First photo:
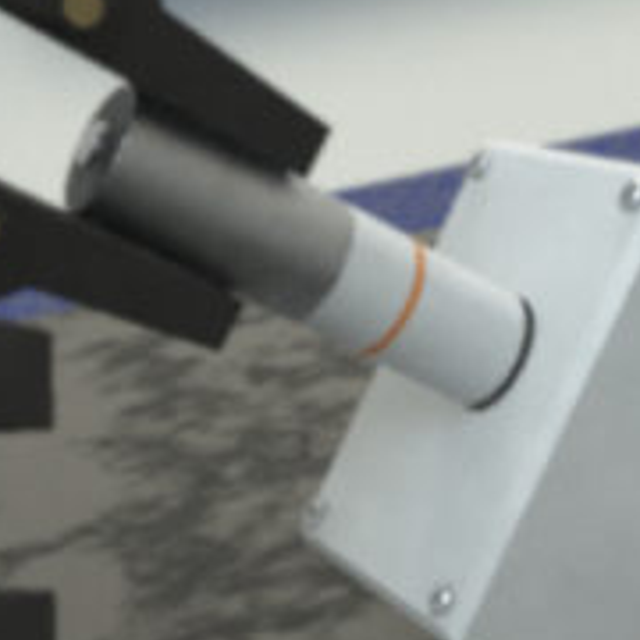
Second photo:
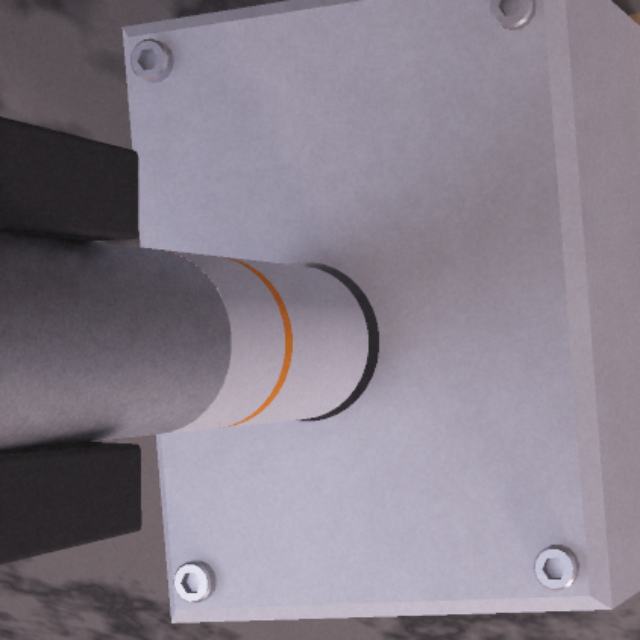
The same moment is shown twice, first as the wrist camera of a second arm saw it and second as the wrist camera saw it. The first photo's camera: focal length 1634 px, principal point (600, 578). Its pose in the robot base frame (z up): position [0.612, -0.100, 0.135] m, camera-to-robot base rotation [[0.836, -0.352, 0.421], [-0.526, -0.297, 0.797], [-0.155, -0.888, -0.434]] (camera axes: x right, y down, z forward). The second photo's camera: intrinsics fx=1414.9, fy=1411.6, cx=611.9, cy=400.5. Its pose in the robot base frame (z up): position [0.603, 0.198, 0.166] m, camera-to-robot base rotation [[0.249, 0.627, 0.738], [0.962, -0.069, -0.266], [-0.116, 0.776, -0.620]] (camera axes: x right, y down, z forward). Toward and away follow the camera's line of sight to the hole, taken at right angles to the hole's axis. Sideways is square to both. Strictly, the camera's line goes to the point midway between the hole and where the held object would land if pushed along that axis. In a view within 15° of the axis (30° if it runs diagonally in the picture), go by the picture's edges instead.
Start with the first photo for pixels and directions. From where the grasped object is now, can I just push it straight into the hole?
Yes. It's lined up and straight, so slide it straight in.
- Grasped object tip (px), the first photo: (487, 350)
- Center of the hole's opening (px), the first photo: (494, 354)
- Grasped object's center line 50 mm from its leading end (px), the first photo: (199, 200)
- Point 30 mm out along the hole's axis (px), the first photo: (331, 269)
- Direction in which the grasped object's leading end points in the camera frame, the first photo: [0.73, 0.32, 0.60]
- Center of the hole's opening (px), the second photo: (306, 341)
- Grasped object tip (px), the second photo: (299, 342)
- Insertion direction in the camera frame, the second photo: [0.26, -0.04, 0.96]
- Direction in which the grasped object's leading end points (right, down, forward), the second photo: [0.26, -0.04, 0.96]
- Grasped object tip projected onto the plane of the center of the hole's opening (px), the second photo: (305, 342)
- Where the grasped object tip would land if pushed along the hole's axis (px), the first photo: (494, 353)
